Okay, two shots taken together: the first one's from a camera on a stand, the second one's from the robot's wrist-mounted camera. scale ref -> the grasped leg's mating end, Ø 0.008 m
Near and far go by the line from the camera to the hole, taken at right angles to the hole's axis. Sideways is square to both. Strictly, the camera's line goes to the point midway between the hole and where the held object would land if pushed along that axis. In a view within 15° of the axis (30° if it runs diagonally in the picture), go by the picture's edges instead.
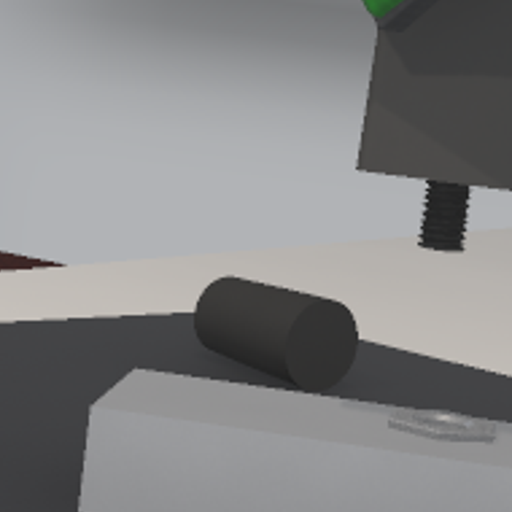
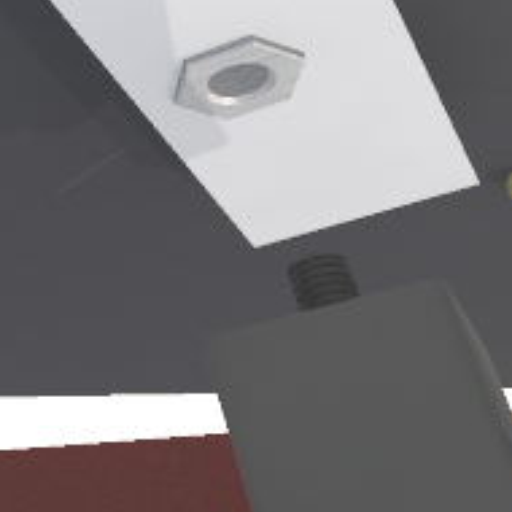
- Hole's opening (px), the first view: (442, 420)
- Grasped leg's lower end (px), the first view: (440, 248)
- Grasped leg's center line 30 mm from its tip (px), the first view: (464, 65)
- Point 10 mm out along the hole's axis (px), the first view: (451, 361)
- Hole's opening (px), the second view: (239, 84)
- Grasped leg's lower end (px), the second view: (316, 264)
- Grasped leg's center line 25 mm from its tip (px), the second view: (383, 453)
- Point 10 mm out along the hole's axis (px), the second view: (258, 139)
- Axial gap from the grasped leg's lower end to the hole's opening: 28 mm
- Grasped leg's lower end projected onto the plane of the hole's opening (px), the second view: (256, 94)
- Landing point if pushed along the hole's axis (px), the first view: (417, 418)

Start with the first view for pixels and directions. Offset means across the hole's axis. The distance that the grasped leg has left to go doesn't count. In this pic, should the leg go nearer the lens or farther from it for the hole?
Farther

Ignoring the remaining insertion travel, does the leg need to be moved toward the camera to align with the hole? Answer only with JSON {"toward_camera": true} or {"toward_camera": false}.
{"toward_camera": false}

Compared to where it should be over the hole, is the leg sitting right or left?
left

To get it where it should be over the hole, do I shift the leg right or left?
right
